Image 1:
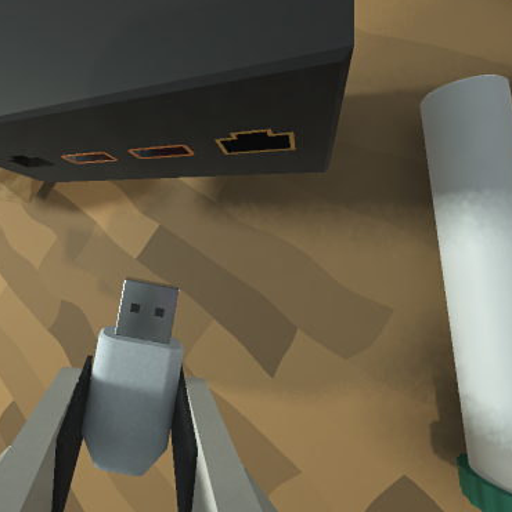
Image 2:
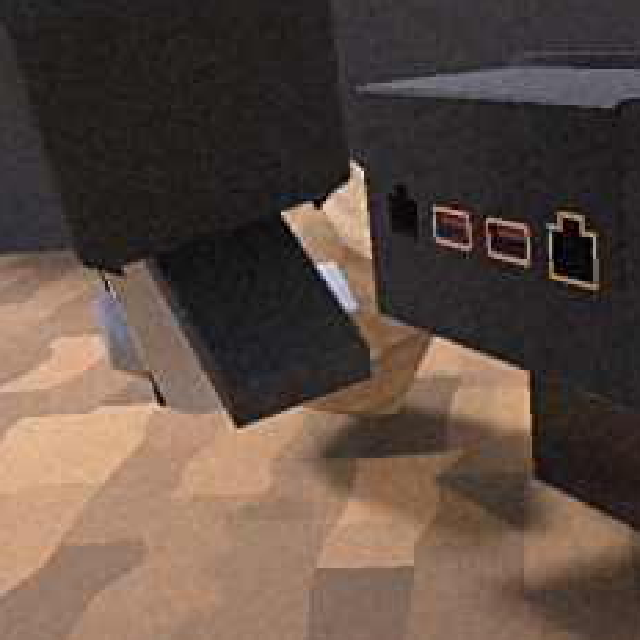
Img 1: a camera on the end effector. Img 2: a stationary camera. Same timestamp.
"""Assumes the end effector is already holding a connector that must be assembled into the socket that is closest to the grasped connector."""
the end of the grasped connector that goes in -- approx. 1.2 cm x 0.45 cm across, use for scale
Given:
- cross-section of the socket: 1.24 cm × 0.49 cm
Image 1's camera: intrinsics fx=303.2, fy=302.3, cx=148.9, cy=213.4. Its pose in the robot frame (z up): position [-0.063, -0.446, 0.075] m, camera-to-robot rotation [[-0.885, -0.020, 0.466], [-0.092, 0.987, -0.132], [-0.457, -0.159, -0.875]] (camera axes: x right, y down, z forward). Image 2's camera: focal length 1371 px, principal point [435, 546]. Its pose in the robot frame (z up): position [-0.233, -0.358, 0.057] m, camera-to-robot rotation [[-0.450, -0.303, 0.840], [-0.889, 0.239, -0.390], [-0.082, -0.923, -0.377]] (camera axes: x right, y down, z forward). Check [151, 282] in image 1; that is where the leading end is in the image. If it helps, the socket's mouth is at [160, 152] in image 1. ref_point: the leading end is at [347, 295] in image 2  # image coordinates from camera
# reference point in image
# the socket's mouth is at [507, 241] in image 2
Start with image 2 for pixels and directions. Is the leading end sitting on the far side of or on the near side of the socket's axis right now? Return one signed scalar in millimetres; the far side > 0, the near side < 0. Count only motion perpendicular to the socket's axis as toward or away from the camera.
2.3
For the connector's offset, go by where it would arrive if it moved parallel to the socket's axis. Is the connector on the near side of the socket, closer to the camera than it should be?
No
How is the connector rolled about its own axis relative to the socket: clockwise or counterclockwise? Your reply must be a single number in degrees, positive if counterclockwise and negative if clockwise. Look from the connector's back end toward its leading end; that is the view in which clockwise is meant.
-28
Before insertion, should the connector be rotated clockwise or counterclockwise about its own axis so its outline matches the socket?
Counterclockwise
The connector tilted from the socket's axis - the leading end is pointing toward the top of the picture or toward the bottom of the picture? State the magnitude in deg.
1° down
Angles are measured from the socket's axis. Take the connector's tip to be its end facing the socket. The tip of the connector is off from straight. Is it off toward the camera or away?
toward
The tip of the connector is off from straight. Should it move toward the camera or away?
away
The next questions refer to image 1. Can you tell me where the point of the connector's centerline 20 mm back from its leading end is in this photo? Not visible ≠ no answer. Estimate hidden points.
[135, 373]
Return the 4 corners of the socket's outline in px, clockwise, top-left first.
[130, 150], [182, 145], [190, 153], [141, 157]
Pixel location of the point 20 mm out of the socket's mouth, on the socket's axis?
[152, 242]
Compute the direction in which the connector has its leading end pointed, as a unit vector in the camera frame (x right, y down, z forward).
[0.18, -0.98, 0.08]
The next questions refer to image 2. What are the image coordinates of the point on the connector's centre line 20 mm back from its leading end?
[223, 315]
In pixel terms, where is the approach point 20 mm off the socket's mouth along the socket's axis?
[397, 260]
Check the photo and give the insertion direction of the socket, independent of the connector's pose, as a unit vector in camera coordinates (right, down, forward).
[0.89, -0.24, 0.39]
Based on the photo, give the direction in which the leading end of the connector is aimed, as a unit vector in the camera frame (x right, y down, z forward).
[0.93, -0.21, 0.30]
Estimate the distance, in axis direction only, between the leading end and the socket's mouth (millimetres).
28.6
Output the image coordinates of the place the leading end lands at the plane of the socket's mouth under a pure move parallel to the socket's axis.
[505, 266]
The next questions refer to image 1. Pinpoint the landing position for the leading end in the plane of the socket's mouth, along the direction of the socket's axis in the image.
[162, 158]
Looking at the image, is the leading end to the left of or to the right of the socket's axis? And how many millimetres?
0.7 mm right
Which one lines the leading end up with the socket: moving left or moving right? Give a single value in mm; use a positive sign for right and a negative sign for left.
-0.7
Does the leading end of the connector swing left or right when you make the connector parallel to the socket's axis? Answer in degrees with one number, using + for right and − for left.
-5
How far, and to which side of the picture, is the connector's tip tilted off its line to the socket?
5° to the right
